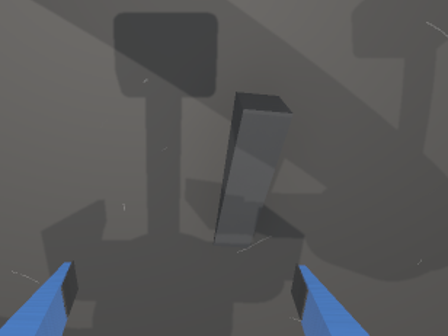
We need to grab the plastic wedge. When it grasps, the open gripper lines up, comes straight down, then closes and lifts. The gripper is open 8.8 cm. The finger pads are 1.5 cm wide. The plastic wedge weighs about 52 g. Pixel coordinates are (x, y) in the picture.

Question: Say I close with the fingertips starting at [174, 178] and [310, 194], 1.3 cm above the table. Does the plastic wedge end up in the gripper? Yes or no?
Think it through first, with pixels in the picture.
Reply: Way in: clear.
The fingers overlap it by 1.0 cm from their tips.
Width at the pads: 2.5 cm
Once gripped, the pads press on it head-on.
Weight: about 52 g
Center of mass: [249, 162], 1.6 cm horizontally from the middle of where it's gripped
The pads can hold that.
Answer: Yes
